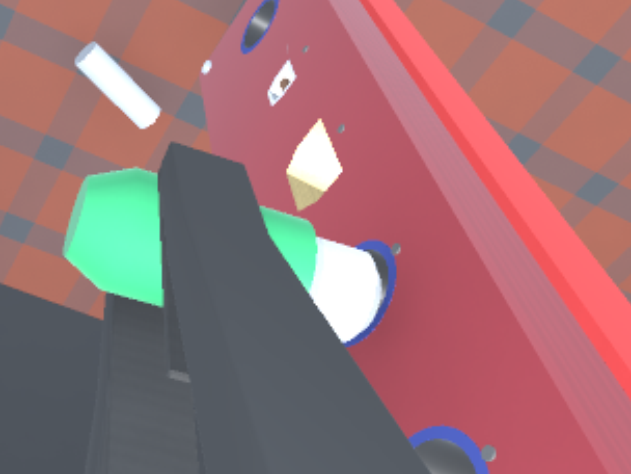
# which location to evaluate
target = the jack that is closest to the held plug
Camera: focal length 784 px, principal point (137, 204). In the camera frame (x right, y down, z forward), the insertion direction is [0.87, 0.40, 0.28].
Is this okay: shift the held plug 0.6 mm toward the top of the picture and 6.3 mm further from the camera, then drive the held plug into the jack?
No. Tilt the held plug's rear end 8° toward the top of the picture and 6° nearer to the camera, pivoting on its tip. Then make that move, and push it straight in.
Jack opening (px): (355, 292)
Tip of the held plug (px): (363, 299)
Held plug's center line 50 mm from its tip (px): (78, 216)
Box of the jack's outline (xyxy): [326, 249, 388, 337]
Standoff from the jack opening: 2.3 mm
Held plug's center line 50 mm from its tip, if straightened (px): (98, 178)
